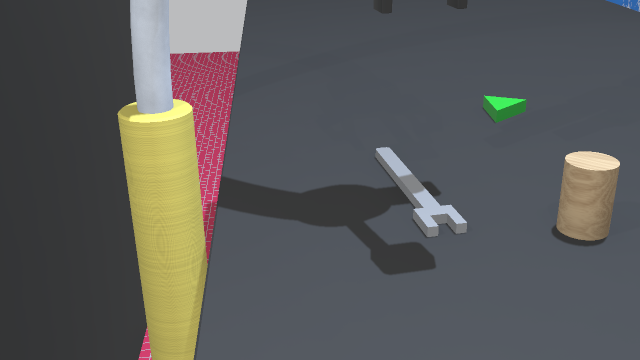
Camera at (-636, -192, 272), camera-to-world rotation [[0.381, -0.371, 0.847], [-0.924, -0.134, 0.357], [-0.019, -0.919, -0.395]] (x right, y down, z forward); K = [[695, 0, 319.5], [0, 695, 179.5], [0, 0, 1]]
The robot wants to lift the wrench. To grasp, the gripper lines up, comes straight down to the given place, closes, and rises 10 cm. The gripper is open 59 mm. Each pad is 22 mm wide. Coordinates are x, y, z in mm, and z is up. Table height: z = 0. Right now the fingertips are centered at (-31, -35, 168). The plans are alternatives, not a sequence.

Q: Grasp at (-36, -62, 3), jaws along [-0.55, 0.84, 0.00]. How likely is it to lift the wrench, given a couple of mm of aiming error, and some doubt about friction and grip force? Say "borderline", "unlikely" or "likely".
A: unlikely

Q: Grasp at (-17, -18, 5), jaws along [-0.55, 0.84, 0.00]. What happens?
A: It's held firmly, and lifts cleanly.

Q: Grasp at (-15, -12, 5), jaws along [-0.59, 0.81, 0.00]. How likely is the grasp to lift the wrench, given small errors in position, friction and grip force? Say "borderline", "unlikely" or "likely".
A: likely

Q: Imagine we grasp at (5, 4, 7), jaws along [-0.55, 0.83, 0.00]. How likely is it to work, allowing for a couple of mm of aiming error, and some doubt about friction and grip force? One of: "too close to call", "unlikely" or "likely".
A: too close to call

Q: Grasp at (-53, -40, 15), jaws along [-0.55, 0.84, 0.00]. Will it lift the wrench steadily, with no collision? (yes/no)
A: no

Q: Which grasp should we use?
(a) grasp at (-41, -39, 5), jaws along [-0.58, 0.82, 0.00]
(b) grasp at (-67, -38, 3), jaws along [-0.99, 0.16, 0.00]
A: (a)

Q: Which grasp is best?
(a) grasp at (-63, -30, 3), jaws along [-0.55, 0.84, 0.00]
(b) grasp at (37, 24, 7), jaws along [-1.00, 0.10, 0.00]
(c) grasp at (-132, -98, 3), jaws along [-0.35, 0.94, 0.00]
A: (a)
